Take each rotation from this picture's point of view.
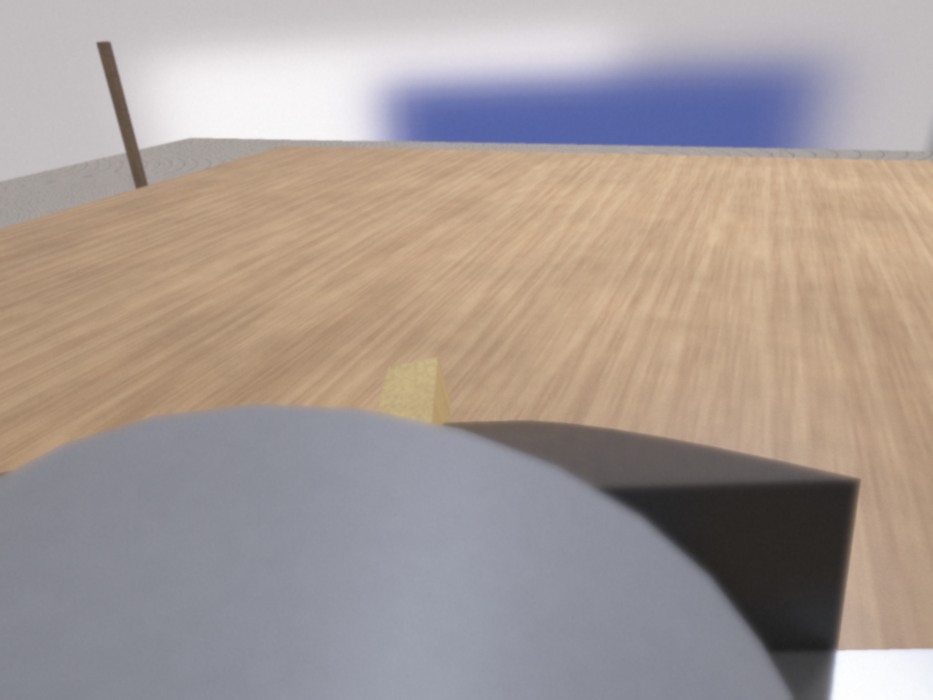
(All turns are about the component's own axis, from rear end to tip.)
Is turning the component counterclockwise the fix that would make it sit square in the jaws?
no
